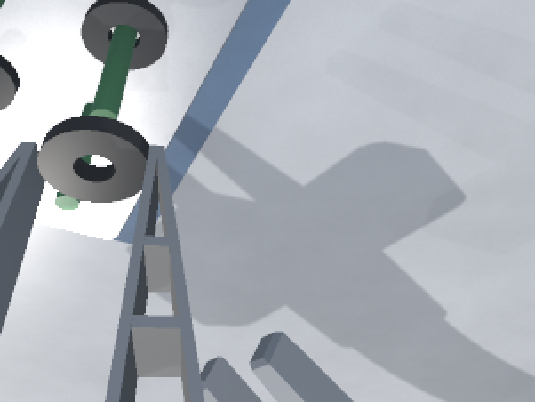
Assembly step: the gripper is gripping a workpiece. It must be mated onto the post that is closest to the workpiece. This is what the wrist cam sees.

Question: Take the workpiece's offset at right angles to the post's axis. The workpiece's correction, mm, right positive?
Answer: -0.8 mm
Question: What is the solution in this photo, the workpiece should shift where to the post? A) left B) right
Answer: A
